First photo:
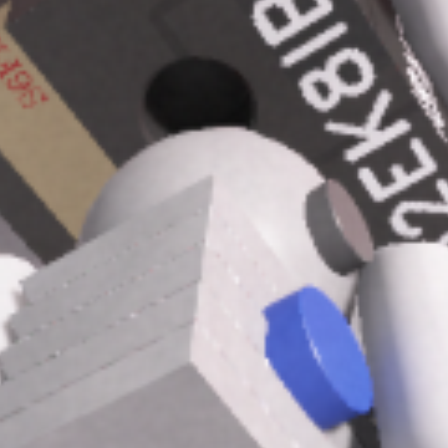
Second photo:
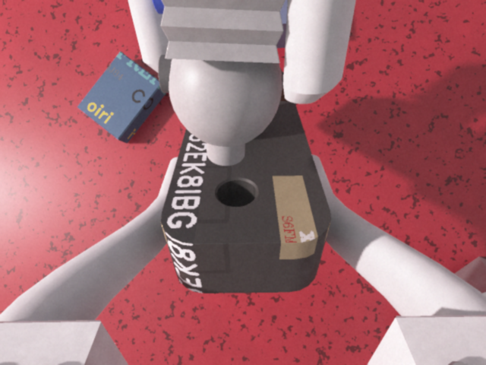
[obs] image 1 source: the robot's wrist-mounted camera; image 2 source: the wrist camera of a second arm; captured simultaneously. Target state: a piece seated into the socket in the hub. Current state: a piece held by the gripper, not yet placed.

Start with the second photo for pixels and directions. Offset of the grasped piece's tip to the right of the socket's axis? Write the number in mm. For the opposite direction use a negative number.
-2
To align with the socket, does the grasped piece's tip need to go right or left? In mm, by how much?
2 mm right
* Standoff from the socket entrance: 8 mm
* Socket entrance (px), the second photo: (236, 191)
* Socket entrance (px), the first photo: (197, 113)
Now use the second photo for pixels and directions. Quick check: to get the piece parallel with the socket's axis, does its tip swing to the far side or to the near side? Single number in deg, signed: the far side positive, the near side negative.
-2
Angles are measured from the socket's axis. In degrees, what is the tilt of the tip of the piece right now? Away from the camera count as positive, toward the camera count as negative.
+2°
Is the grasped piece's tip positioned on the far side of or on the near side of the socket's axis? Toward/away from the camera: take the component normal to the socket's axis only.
Far side
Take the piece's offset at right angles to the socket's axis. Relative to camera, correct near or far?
Near
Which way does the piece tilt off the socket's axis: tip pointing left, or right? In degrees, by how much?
3° left
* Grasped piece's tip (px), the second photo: (225, 154)
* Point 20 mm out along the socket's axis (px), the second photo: (232, 96)
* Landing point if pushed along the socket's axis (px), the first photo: (228, 115)
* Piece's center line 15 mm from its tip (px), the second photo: (225, 75)
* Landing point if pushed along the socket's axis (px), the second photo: (228, 187)
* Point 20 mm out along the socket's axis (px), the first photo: (194, 263)
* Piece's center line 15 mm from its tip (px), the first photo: (214, 293)
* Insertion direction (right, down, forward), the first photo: [-0.01, -0.63, 0.78]
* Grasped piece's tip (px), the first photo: (229, 169)
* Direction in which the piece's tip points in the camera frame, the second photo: [-0.04, 0.74, 0.67]
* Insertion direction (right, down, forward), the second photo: [0.02, 0.76, 0.65]
